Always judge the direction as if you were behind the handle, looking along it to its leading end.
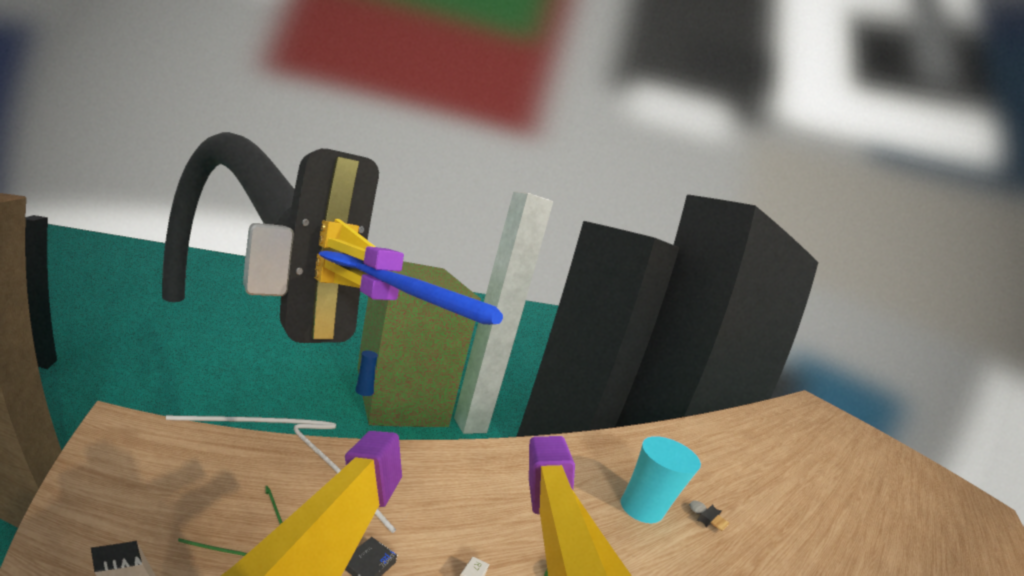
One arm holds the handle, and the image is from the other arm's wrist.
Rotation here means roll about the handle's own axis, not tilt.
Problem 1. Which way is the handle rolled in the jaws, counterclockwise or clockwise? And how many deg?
counterclockwise, 6°
